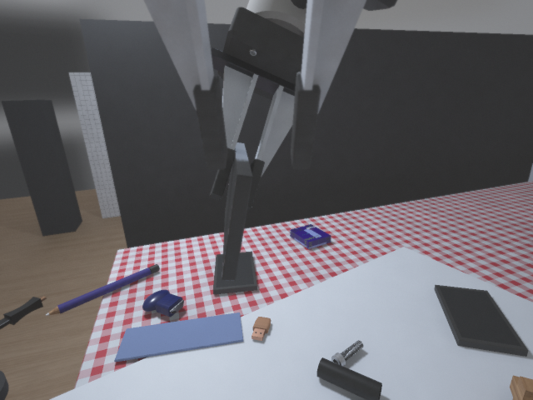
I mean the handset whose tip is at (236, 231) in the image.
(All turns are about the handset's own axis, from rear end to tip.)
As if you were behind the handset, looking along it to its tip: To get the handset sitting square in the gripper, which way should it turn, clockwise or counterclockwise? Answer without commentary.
counterclockwise

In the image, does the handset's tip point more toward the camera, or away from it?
toward
